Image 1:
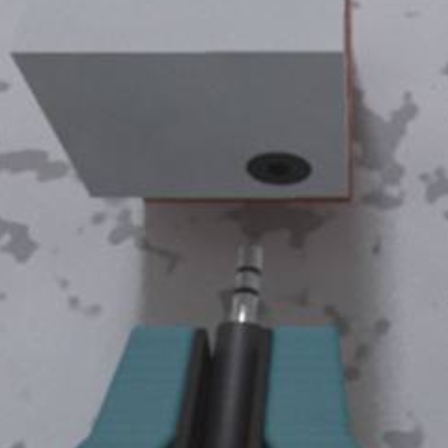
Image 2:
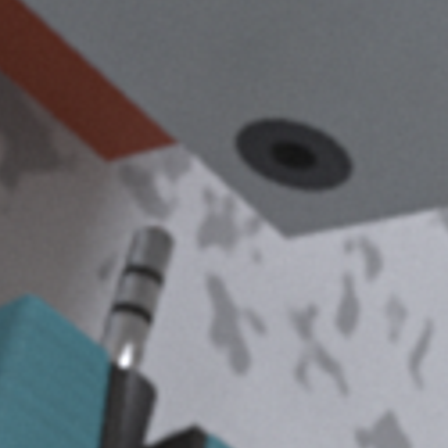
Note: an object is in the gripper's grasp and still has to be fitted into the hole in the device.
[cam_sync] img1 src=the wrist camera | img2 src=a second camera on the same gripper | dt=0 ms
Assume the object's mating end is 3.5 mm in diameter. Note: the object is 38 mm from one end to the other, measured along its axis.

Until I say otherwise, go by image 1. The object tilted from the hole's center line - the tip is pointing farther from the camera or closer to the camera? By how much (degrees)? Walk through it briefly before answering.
If it were straight, the object would be seen about 65° from end-on
It's seen about 60° from end-on
Its rear end leans 65 - 60 = 5° closer to the camera, so its tip points farther from the camera
Answer: Farther, 5 degrees
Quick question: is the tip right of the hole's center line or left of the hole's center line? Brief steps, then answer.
Tip at (251, 247), hole at (278, 169)
Gap along the axis ≈ 9.1 mm
Pushed straight in, it lands at (255, 194)
Its miss has a component of 21.3 px left
Scale that way ≈ 6.4 px/mm
Offset = 21.3 / 6.4 = 3.3 mm
Answer: Left
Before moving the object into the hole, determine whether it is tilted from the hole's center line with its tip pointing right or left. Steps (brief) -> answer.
Tip at (251, 247)
20 mm back along its center line: (237, 372)
If it were straight, that would be at (241, 377)
The difference has a component of 4.4 px left
At about 7.18 px/mm, that's 4.4 / 7.18 = 0.6 mm
Its rear end leans asin(0.6 / 20) = 2° that way, so its tip points right
Answer: Right
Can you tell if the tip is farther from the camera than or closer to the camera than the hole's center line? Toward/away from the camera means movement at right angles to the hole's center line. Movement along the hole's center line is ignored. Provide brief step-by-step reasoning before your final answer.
Image 1: tip at (251, 247), hole at (278, 169)
Image 2: tip at (156, 234), hole at (293, 155)
Let g be the gap along the axis, d the offset away from image 1's camera, and s the offset to the right in image 1
s ≈ -3.3 mm
In image 1 it looks 12.2 mm out along the axis: 0.86 g + 0.5 d + 0.01 s = 12.2
In image 2 it looks -8.8 mm across the axis (right is positive): -0.76 d + 0.65 s = -8.8
Solving: g = 9.1 mm, d = 8.8 mm
Answer: Farther
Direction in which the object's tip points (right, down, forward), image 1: [0.03, -0.77, 0.64]
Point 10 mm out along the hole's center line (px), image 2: (262, 257)
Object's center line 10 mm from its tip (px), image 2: (124, 340)
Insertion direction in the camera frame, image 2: [0.24, -0.73, 0.64]
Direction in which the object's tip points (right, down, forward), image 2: [0.18, -0.69, 0.70]
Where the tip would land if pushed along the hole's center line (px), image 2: (189, 143)
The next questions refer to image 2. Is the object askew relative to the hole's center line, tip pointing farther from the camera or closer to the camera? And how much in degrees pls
Farther, 5 degrees
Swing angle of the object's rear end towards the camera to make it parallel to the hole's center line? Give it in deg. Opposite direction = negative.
-5
